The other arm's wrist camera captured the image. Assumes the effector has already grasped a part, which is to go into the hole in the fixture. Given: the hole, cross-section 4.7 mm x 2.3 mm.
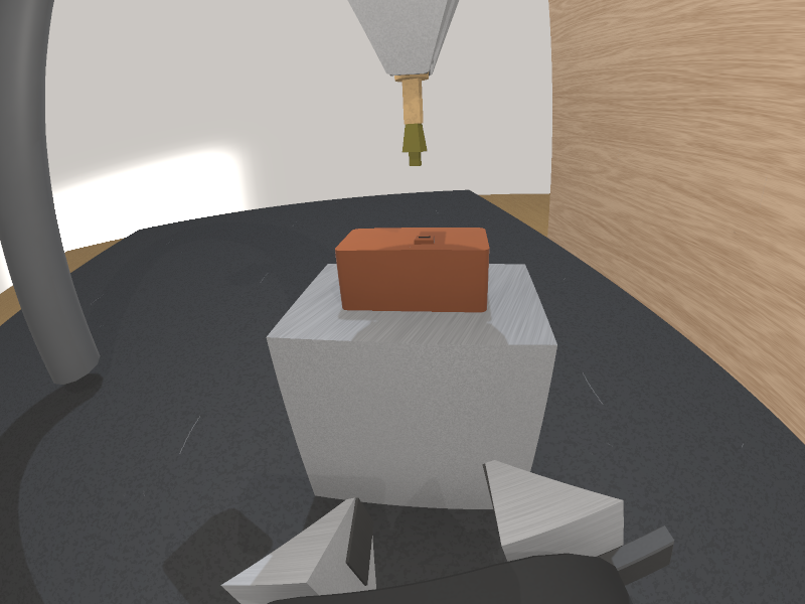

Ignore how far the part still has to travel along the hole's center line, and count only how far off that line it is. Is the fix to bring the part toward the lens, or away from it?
Away from the lens, 7.3 mm.

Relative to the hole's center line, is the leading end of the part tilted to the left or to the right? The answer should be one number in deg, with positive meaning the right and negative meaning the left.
0

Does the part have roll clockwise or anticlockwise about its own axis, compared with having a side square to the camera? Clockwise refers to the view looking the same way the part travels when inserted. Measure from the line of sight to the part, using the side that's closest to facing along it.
Clockwise

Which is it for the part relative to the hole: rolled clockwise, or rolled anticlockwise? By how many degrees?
Hard to tell from this view: probably between 30 degrees clockwise and 11 degrees anticlockwise. I'd look again from closer, or from another side.

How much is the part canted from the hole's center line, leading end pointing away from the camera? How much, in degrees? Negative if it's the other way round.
-3

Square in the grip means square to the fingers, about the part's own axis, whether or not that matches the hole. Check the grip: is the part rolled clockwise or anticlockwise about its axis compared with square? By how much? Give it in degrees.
Hard to tell from this view: somewhere between 60 degrees clockwise and 19 degrees clockwise. A closer look or another angle would help.

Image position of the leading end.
(415, 165)

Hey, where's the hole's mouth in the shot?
(424, 237)

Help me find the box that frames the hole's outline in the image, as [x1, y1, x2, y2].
[418, 236, 430, 238]

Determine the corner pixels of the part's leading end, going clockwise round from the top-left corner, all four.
(409, 166), (411, 165), (421, 165), (419, 166)

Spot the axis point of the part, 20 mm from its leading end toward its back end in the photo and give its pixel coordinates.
(413, 111)

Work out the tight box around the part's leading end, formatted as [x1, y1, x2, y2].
[409, 165, 421, 166]

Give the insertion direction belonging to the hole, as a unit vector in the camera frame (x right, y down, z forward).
[0.04, 0.90, 0.44]

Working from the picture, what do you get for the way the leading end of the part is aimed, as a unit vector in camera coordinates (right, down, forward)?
[0.04, 0.92, 0.40]

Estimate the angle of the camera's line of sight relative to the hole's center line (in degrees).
74

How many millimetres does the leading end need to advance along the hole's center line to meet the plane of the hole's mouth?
29.2 mm

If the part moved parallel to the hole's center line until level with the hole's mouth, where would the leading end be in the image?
(418, 242)

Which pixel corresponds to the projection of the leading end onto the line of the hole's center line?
(421, 163)

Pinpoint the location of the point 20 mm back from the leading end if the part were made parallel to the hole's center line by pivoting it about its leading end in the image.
(412, 111)

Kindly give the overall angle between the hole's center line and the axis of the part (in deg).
3
